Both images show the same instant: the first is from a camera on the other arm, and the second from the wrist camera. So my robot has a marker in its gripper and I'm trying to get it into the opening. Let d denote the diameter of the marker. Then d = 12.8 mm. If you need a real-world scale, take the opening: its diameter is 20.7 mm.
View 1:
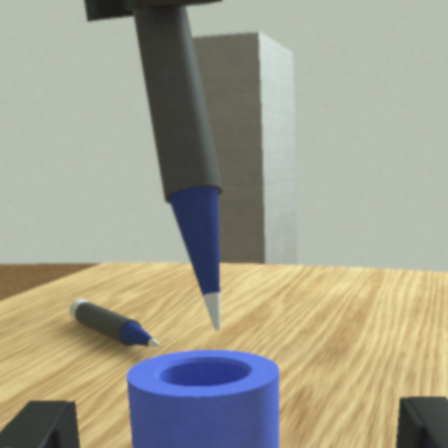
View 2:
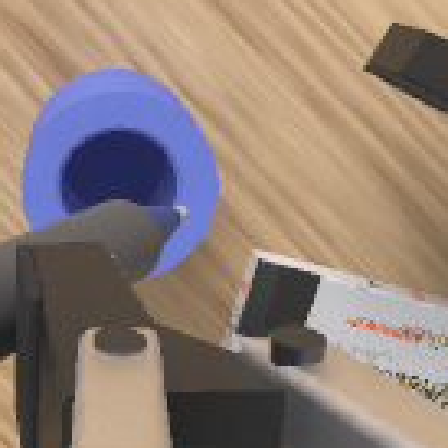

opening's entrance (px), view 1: (203, 370)
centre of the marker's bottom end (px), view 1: (217, 329)
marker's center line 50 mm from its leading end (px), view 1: (179, 115)
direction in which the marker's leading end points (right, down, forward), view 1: [0.17, 0.98, -0.04]
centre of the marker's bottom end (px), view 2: (184, 211)
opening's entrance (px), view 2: (118, 188)
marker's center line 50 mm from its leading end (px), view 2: (67, 267)
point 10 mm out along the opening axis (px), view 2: (120, 199)
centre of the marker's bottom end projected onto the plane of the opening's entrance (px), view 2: (178, 196)
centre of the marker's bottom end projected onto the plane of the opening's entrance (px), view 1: (219, 384)
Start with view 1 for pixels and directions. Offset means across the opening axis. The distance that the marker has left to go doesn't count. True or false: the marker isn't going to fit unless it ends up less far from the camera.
False
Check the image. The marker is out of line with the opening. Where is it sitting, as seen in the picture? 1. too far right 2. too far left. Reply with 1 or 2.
1
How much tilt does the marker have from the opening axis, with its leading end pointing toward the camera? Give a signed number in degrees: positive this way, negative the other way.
22
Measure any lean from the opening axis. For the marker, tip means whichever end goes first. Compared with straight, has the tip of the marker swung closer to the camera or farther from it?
closer
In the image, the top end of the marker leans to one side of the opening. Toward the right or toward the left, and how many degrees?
Toward the left, 8°
